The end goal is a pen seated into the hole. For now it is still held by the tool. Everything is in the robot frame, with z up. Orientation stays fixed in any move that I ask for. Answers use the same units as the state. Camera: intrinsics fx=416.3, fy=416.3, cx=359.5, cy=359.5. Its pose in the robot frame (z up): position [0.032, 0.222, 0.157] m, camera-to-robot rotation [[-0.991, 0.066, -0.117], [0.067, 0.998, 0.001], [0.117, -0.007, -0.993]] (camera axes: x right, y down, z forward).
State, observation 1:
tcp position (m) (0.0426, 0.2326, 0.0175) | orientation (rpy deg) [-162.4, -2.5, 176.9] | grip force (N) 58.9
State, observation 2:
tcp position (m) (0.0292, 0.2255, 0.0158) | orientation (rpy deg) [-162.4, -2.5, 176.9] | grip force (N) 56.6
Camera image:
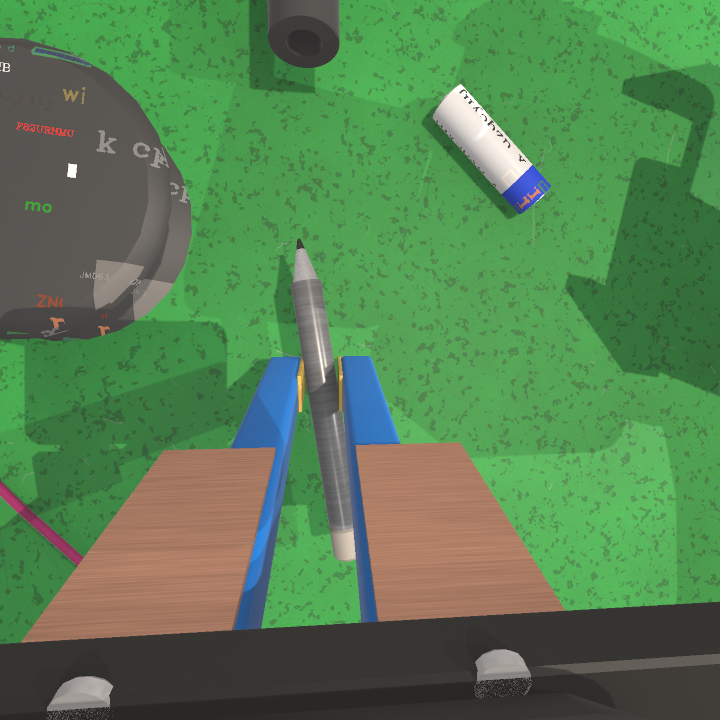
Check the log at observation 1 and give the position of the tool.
(0.0426, 0.2326, 0.0175)

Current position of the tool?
(0.0292, 0.2255, 0.0158)

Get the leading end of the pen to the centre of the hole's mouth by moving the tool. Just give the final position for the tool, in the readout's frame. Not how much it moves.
(0.0234, 0.1650, 0.0200)
